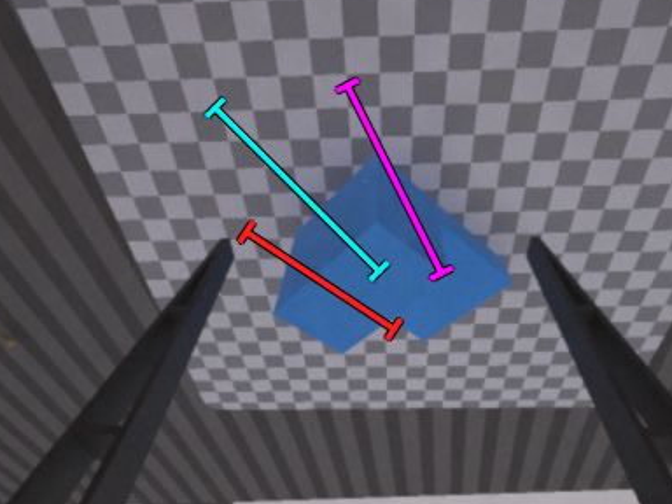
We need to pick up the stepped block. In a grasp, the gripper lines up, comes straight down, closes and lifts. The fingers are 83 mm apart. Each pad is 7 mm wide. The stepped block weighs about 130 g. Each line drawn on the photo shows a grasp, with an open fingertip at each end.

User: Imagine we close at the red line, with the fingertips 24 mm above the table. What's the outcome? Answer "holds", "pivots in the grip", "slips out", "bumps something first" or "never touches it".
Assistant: holds
